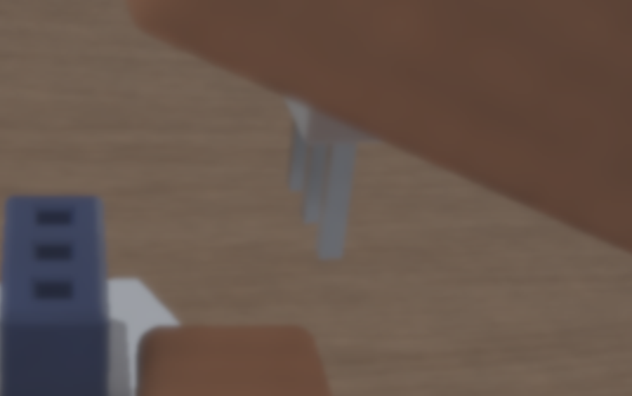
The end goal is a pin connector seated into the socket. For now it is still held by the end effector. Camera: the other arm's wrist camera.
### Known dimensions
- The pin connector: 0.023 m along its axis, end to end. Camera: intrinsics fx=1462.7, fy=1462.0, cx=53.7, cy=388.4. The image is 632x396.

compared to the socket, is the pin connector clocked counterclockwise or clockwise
counterclockwise

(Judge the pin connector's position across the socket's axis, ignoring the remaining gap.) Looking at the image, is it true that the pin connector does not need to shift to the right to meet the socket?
Yes

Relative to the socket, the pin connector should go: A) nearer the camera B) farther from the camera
A
